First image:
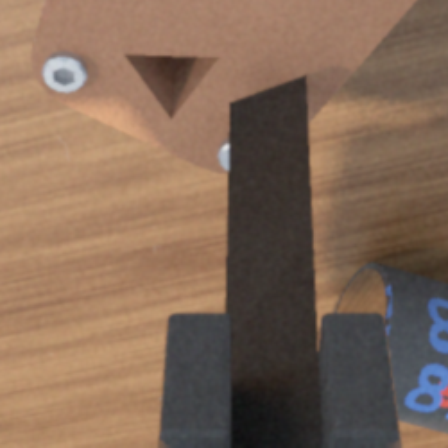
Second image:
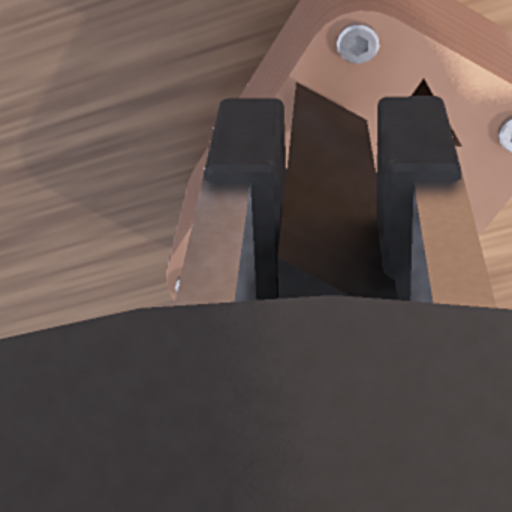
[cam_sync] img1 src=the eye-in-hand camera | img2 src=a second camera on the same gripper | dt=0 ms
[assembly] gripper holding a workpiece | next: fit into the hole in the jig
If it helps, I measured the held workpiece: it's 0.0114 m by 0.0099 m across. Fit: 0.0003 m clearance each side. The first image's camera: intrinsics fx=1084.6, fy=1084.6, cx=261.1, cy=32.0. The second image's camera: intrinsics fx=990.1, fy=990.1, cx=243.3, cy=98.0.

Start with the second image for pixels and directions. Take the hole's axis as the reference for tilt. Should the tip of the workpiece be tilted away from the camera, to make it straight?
No
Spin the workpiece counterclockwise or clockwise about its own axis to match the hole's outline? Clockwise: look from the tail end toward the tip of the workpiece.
clockwise
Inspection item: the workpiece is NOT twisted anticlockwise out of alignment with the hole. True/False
False
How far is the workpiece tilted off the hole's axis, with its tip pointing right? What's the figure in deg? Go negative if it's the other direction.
-1.4
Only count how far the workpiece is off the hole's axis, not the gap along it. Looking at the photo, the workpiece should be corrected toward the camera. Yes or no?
No
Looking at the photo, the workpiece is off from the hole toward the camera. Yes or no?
Yes
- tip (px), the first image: (279, 103)
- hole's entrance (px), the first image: (171, 77)
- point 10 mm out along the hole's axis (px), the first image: (167, 126)
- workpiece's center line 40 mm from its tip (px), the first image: (285, 390)
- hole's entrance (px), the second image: (420, 123)
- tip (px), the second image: (320, 120)
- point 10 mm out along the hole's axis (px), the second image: (427, 156)
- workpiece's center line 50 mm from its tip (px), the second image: (320, 262)
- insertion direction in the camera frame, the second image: [0.07, -0.42, 0.90]
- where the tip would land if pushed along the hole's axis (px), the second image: (320, 111)
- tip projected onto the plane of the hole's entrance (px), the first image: (278, 90)
